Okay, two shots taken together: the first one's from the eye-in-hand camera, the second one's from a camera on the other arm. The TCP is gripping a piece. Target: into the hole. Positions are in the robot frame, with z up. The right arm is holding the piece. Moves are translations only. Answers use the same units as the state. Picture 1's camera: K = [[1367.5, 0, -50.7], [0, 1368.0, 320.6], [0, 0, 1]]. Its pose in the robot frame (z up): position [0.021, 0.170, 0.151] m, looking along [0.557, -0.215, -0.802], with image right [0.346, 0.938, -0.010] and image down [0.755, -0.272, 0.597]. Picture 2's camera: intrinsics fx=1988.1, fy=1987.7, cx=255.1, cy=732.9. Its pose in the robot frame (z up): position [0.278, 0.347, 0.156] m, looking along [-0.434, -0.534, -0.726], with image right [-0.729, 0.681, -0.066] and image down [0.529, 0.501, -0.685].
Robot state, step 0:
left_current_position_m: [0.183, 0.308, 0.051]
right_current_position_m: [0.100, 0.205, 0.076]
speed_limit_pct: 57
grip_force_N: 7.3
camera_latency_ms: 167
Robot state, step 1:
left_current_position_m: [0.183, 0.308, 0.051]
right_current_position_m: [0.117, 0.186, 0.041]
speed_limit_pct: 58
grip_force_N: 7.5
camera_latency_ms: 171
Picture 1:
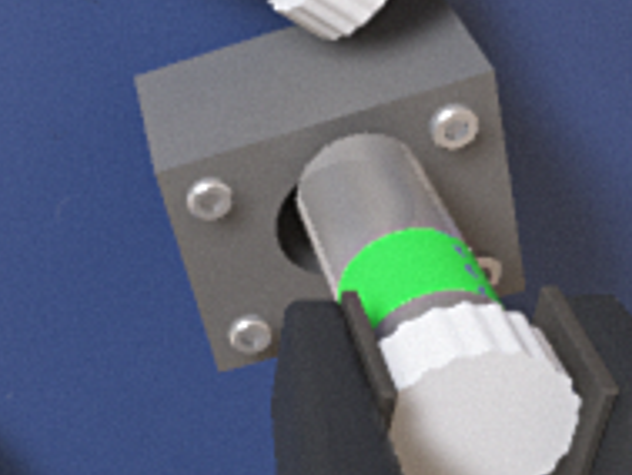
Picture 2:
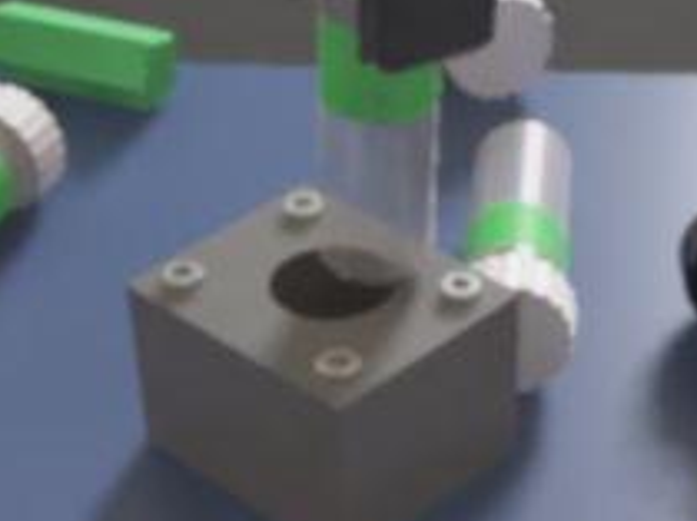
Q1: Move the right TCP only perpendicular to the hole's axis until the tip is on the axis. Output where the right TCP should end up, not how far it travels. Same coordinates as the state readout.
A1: [0.123, 0.184, 0.041]
